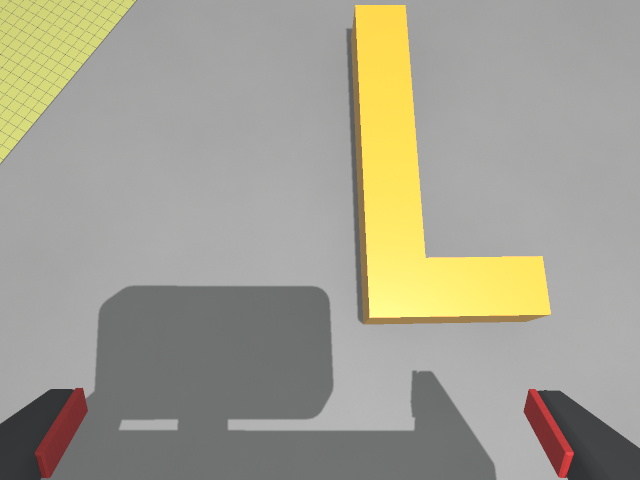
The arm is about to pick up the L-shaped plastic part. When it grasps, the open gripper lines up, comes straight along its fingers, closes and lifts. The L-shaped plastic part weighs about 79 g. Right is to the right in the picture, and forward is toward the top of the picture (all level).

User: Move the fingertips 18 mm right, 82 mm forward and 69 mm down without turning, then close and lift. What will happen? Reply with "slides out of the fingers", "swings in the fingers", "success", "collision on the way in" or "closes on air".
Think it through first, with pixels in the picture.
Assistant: Open fingertips: (232, 176) and (475, 179)
Their height above the table: 20 mm
Way in: clear.
The fingers overlap it by 5 mm from their tips.
Width at the pads: 21 mm
Once gripped, the pads press on it head-on.
Weight: about 79 g
Center of mass: (406, 189)
The pads can hold that.
Answer: success
